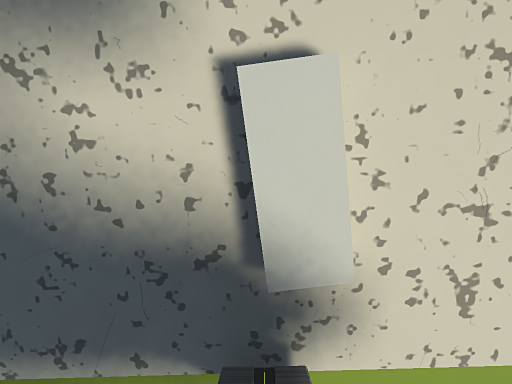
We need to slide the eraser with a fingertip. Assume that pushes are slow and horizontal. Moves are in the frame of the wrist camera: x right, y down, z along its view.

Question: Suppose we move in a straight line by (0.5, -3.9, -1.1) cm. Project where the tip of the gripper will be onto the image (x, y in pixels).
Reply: (287, 243)

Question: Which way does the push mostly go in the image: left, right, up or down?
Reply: up

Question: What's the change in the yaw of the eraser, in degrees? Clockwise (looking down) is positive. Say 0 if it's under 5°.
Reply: 0
